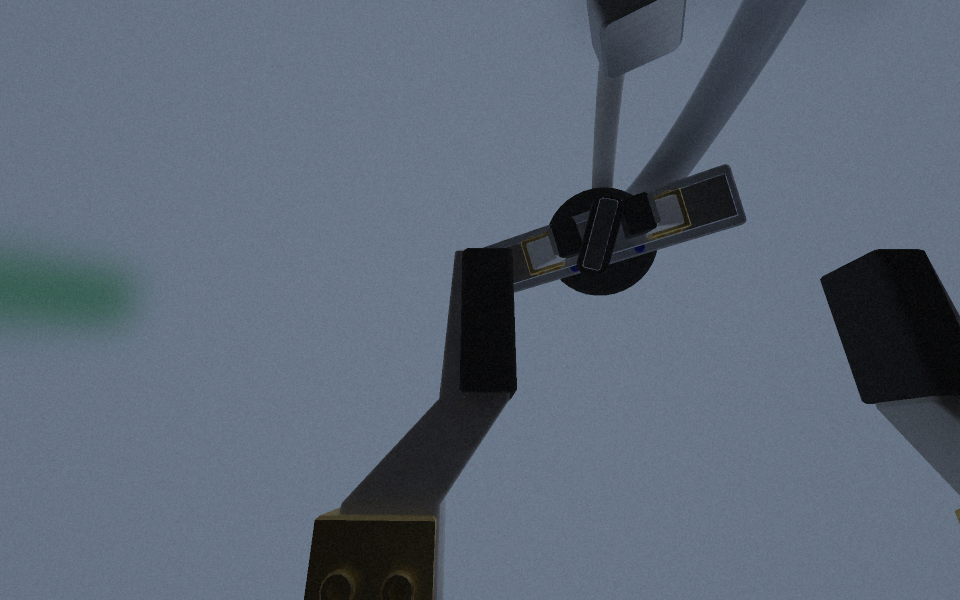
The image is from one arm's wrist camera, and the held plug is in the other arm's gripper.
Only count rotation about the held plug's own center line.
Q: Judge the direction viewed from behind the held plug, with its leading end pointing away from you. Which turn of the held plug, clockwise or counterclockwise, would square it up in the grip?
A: clockwise
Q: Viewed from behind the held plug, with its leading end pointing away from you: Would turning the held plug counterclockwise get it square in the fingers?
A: no
